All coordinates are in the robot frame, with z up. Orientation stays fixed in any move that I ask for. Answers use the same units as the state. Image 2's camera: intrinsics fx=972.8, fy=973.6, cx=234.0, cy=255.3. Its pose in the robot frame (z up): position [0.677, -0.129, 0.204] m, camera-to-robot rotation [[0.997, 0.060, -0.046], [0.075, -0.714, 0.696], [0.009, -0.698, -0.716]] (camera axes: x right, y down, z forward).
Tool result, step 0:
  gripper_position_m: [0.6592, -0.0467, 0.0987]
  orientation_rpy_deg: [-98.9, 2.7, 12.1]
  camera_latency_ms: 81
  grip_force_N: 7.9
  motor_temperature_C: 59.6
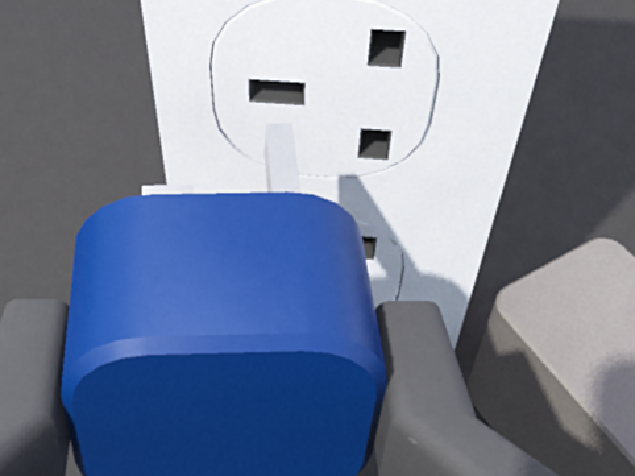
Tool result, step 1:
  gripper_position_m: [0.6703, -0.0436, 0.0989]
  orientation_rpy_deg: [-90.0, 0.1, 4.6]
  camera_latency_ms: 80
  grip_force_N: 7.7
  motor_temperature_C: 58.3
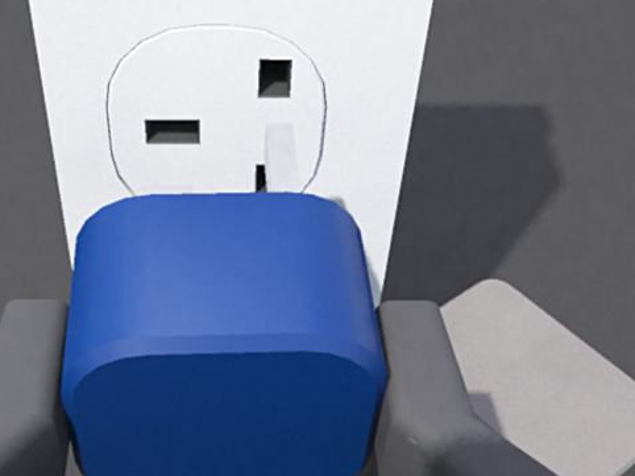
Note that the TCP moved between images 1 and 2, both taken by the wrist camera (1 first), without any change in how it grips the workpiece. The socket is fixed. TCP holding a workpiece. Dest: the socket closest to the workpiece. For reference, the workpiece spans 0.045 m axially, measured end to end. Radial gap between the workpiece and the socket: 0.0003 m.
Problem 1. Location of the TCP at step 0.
[0.6592, -0.0467, 0.0987]
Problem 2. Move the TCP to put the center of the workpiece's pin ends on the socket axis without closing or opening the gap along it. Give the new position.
[0.6704, -0.0436, 0.0990]
